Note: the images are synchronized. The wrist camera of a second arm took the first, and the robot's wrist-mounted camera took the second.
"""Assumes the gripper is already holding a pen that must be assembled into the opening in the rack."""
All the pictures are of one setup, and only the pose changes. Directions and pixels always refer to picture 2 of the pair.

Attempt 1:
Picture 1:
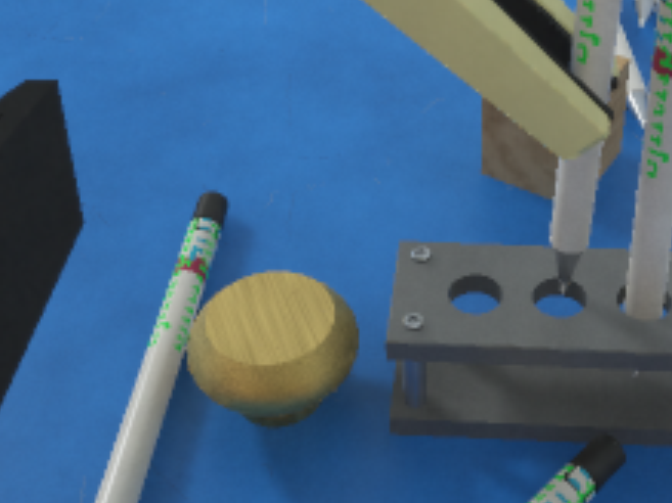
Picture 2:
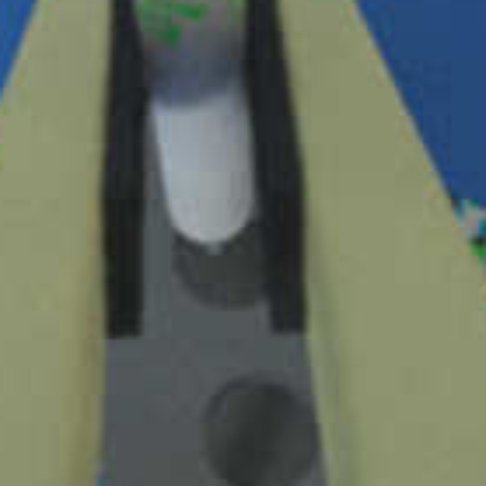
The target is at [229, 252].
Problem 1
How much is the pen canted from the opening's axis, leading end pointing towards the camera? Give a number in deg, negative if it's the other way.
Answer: 2
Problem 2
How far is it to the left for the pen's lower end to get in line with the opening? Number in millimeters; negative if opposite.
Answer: -2
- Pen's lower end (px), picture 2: [214, 248]
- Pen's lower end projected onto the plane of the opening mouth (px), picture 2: [214, 248]
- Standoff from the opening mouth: 0 mm

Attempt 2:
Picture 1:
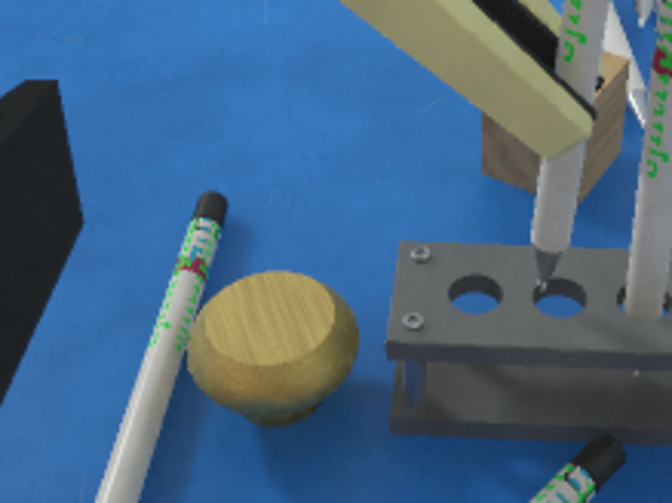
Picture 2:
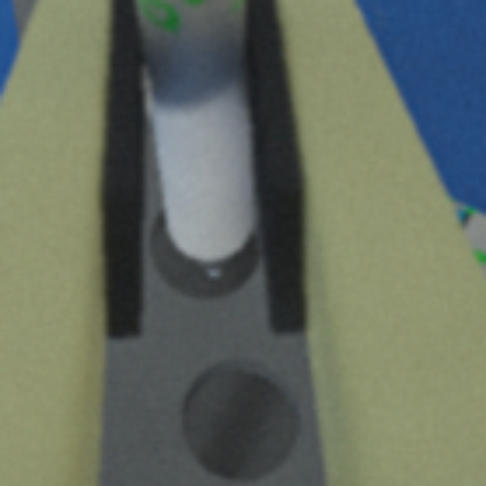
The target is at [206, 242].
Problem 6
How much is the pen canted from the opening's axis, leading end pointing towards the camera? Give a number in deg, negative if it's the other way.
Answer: 4
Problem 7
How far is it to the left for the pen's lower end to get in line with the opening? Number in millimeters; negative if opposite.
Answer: 1
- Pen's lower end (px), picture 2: [214, 273]
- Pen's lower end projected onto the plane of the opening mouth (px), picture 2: [214, 278]
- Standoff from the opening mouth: 2 mm

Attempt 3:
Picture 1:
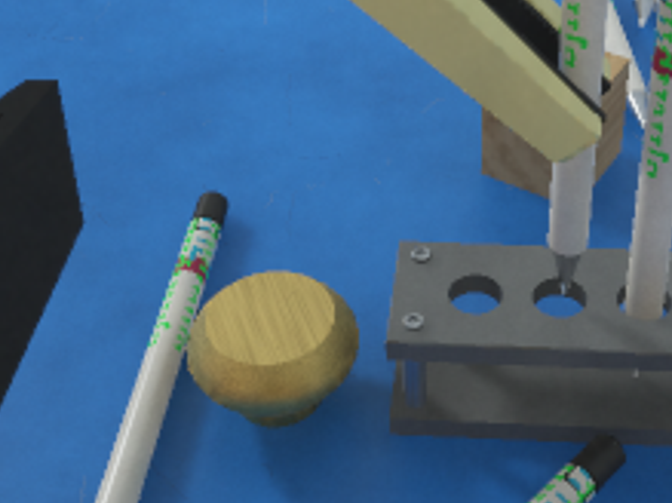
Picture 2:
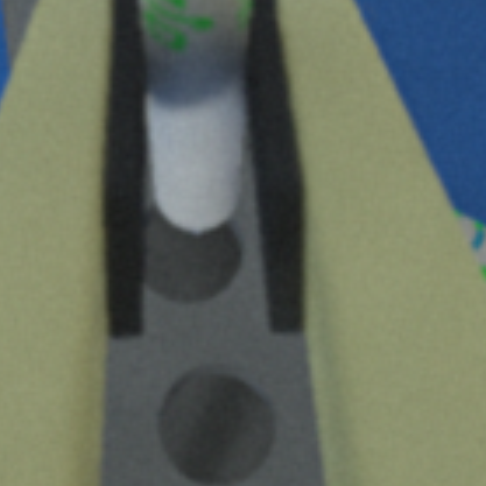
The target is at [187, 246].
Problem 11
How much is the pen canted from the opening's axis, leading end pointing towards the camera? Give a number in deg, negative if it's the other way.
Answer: 0
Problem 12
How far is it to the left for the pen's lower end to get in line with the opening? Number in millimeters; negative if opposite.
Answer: 1
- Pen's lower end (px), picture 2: [197, 230]
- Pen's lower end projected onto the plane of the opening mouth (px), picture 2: [197, 237]
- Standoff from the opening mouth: 3 mm

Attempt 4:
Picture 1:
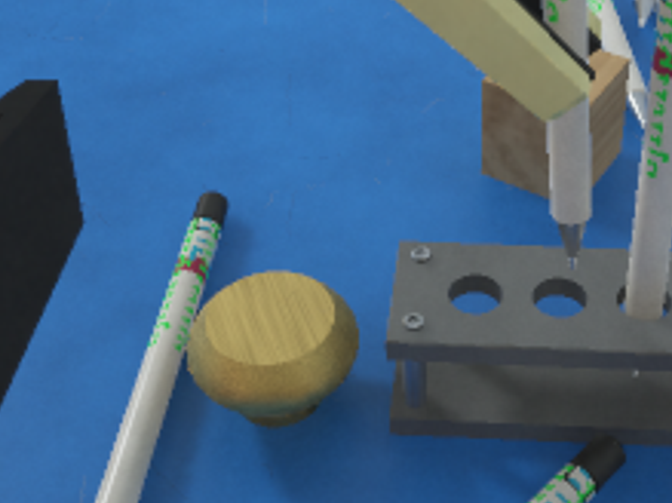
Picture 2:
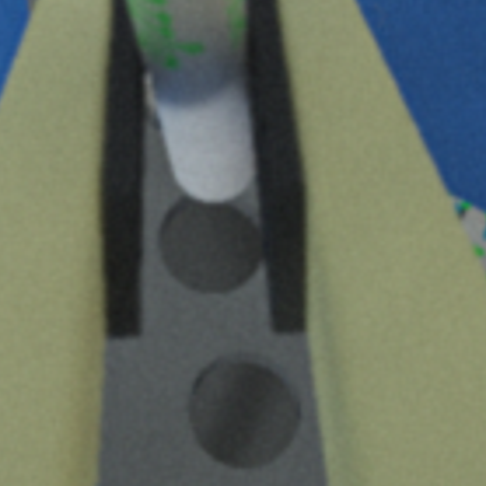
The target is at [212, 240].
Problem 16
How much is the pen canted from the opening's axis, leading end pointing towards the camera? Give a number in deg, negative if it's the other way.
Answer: -5
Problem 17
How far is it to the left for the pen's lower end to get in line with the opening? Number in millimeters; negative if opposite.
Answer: 1
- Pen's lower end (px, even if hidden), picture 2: [219, 191]
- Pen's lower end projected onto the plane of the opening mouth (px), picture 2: [218, 218]
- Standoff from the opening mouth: 10 mm

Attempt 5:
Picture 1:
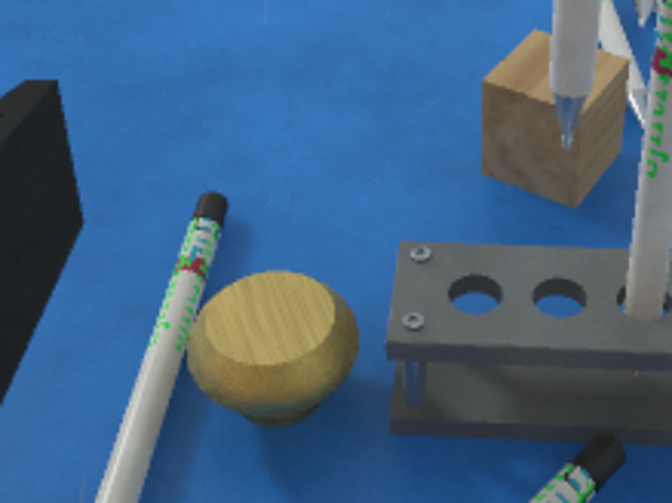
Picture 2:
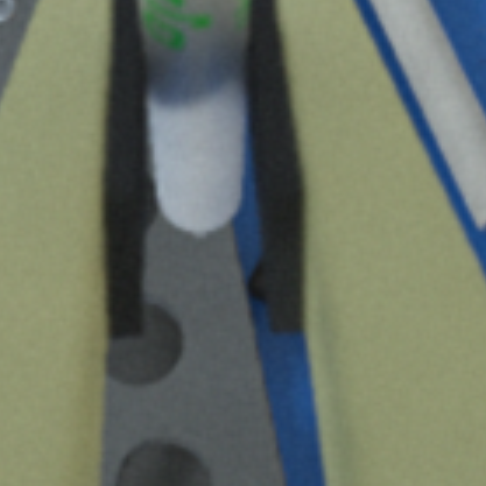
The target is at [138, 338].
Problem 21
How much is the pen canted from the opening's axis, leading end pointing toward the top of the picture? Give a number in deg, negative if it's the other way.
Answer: 0
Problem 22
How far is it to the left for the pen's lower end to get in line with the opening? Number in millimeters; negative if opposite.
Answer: 8
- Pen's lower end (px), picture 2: [200, 233]
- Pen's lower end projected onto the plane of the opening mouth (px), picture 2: [200, 335]
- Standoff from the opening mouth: 48 mm
